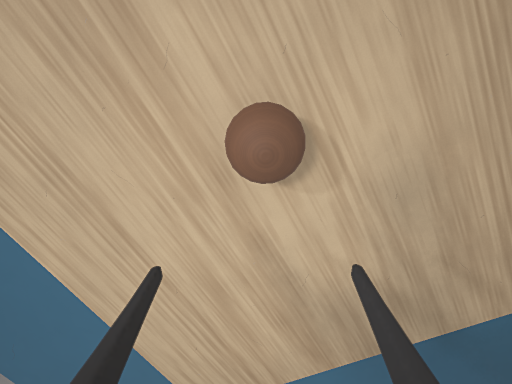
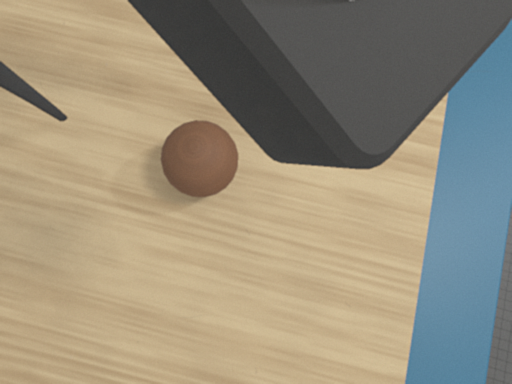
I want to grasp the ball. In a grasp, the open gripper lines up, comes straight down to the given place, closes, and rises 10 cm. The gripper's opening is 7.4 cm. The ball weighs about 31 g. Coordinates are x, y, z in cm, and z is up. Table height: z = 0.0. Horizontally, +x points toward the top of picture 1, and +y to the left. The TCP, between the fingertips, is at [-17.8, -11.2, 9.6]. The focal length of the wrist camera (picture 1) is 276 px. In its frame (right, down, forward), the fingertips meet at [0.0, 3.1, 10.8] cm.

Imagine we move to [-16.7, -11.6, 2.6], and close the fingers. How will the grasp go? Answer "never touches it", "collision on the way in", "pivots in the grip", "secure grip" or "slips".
slips
